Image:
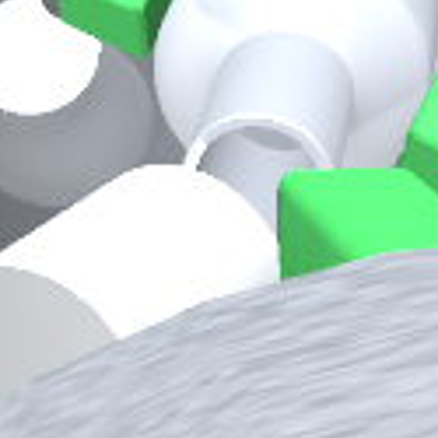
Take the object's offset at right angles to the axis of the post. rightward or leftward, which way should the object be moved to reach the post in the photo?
rightward

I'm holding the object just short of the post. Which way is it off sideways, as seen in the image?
Left.

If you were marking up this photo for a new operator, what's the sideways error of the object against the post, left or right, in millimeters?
Left, 3 mm

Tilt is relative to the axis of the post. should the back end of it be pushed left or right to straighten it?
right

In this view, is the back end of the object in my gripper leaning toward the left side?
Yes

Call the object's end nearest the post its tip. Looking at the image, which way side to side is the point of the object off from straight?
Right

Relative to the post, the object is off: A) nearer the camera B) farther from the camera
A

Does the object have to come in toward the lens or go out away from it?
out
